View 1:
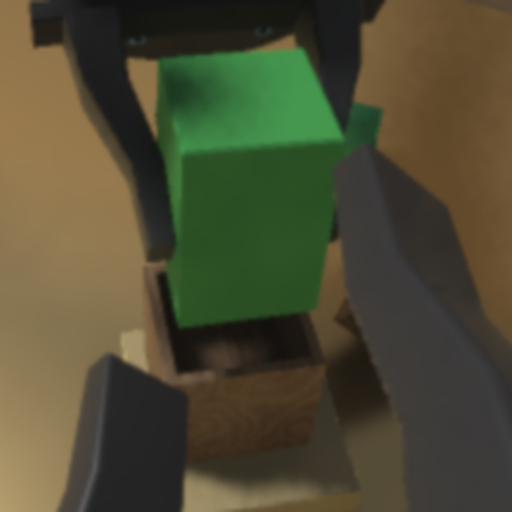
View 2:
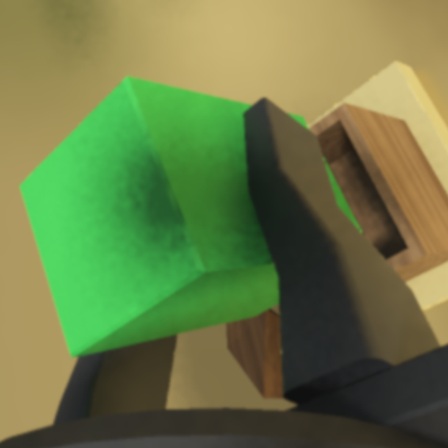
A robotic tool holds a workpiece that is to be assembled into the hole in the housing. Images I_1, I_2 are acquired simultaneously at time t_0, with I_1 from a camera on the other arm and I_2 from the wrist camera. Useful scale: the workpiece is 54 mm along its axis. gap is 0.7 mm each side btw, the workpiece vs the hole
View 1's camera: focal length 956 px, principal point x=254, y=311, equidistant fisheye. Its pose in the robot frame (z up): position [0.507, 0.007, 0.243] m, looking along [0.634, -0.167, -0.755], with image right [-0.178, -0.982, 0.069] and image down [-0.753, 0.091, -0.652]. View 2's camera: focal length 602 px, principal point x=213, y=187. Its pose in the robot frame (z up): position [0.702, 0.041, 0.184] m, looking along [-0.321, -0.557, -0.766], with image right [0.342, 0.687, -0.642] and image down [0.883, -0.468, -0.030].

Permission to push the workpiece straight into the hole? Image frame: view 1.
Yes. It's lined up and straight, so guide it straight in.
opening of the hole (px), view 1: x=231, y=313
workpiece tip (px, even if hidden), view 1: x=234, y=269
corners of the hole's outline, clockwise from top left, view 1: x=154, y=272, x=280, y=258, x=312, y=356, x=176, y=375
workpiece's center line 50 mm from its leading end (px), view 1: x=246, y=110
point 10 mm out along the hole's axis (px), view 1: x=232, y=288
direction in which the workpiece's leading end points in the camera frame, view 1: [-0.07, 0.65, 0.76]
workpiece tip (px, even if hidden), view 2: x=279, y=218
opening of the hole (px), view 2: x=315, y=216
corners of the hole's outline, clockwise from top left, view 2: x=239, y=191, x=339, y=119, x=408, y=248, x=292, y=309
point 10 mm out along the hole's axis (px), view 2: x=294, y=216
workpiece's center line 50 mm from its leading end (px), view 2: x=114, y=221
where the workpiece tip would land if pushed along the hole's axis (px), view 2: x=316, y=218
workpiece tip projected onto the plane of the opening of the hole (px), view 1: x=230, y=312
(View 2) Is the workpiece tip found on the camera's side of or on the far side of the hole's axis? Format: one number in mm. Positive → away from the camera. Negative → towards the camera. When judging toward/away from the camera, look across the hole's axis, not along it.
-0.1
